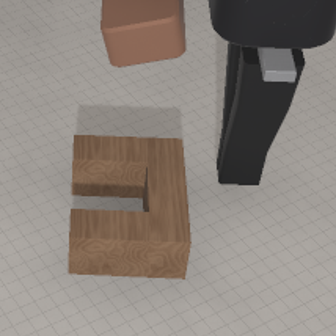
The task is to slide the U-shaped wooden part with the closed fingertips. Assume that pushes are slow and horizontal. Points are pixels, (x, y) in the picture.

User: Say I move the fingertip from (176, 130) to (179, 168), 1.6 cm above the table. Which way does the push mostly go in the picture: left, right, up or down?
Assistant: down

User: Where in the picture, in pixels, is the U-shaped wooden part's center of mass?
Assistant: (136, 204)

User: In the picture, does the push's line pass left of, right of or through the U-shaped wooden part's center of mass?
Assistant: Right of it

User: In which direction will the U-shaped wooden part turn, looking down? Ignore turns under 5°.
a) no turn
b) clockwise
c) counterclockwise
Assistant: b
